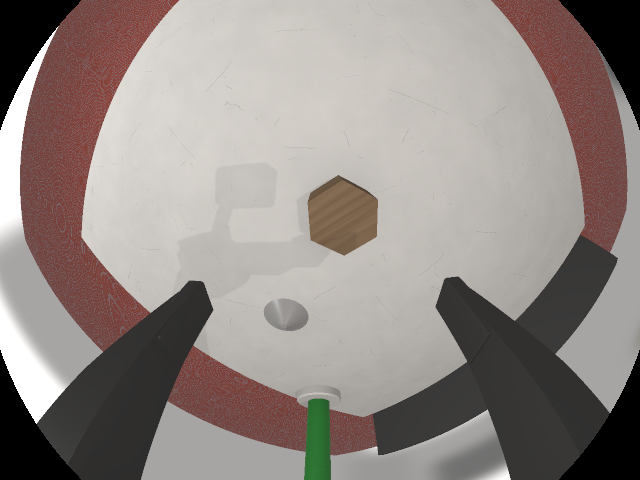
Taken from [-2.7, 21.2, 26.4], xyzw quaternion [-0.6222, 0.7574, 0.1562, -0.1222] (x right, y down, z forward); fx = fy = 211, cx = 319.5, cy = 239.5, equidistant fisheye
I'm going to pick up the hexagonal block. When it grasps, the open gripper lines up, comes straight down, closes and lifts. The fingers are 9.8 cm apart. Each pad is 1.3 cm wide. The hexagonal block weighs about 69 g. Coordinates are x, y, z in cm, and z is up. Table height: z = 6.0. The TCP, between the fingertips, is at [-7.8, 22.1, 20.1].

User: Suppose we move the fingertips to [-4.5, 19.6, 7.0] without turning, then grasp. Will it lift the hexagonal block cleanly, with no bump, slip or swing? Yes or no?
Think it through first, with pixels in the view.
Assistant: Open fingertips: [289, 173] and [394, 173]
Their height above the table: 1.0 cm
Way in: clear.
The fingers overlap it by 3.3 cm from their tips.
They meet a corner or a slope.
That's too steep for friction to hold.
Answer: No
